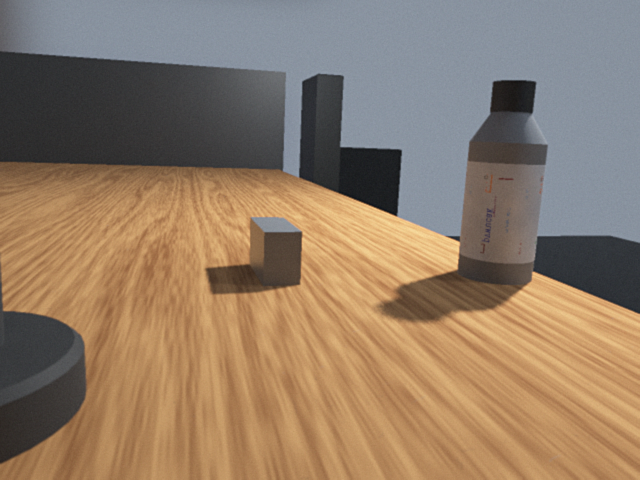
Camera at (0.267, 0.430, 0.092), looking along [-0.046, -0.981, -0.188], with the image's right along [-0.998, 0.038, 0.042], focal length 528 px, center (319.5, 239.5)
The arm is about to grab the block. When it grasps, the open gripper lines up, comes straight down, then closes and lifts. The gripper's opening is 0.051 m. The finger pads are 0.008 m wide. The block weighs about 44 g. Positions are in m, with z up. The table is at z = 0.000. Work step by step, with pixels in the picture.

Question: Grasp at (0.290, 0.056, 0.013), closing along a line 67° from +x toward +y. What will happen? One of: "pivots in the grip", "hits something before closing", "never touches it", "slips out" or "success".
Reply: Open fingertips: (246, 253) and (278, 241)
Their height above the table: 0.013 m
Way in: clear.
The fingers overlap it by 0.021 m from their tips.
They meet a corner or a slope.
That's too steep for friction to hold.
Answer: slips out
